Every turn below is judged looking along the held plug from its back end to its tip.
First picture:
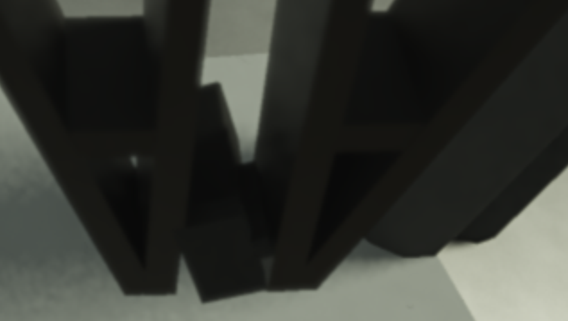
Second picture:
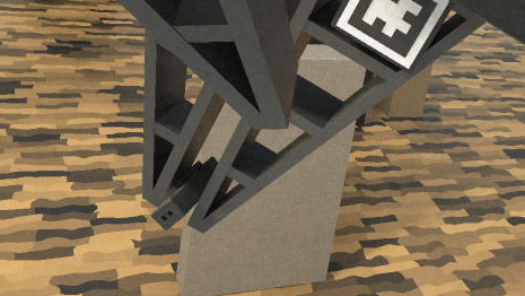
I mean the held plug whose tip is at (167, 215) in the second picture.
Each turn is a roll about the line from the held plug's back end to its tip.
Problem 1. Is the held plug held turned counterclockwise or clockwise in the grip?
counterclockwise
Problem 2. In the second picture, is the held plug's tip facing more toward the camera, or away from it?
toward
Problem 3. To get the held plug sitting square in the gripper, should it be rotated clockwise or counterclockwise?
clockwise
